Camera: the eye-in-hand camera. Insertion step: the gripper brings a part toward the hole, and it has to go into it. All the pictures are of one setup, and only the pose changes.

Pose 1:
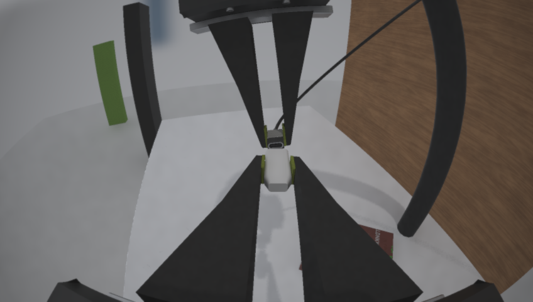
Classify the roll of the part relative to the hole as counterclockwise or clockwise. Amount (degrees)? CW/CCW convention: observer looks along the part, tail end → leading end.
Clockwise, 7 deg
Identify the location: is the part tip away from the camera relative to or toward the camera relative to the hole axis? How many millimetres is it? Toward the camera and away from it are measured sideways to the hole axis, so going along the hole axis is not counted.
Away, 1.4 mm

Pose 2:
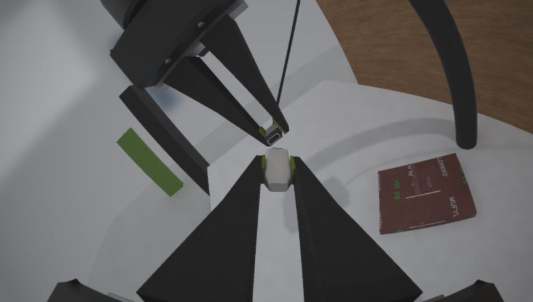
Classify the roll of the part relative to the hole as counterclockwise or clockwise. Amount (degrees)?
Clockwise, 43 deg
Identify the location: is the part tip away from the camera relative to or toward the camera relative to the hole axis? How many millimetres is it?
Away, 3.6 mm

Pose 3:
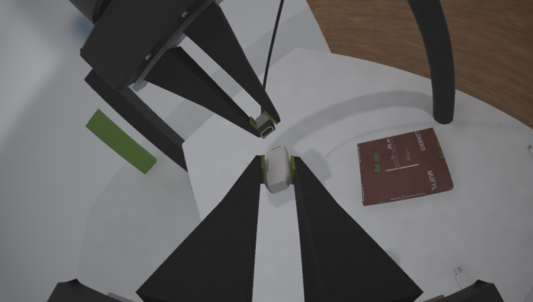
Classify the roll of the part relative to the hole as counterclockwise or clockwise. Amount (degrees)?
Clockwise, 16 deg
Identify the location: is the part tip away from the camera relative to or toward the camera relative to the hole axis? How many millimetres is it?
Away, 8.0 mm

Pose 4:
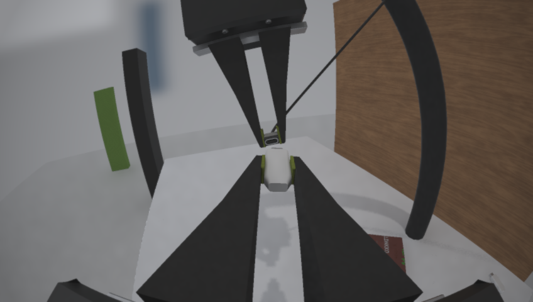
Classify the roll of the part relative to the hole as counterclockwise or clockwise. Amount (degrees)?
Clockwise, 14 deg
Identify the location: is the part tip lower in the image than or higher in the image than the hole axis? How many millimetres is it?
Lower, 0.6 mm

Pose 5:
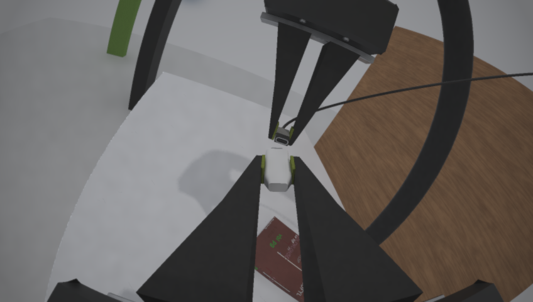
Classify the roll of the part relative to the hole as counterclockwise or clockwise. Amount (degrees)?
Counterclockwise, 17 deg
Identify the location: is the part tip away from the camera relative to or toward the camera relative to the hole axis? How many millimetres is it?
Toward, 5.1 mm

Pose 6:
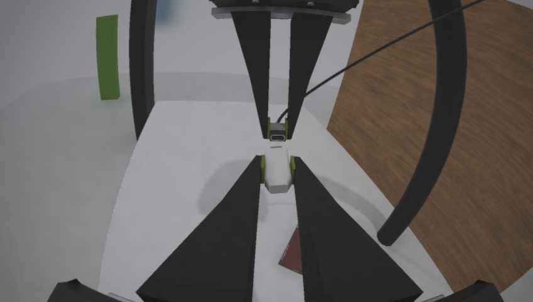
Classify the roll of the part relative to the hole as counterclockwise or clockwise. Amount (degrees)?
Counterclockwise, 7 deg
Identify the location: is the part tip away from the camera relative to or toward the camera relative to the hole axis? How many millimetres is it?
Away, 3.2 mm

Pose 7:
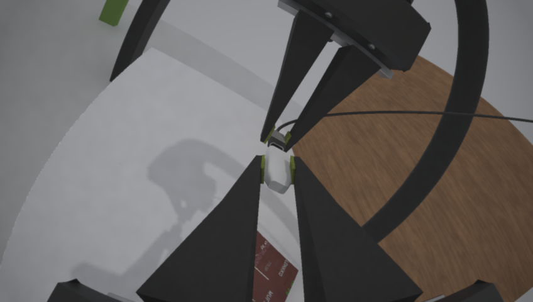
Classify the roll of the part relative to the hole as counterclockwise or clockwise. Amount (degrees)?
0 deg
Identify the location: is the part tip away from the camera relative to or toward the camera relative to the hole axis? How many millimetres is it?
Away, 0.2 mm

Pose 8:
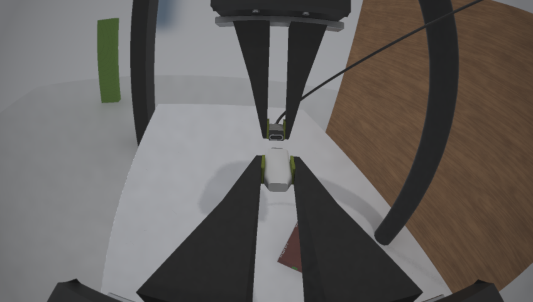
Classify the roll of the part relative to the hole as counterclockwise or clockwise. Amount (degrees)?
0 deg
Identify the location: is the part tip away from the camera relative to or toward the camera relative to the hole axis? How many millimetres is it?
0.0 mm
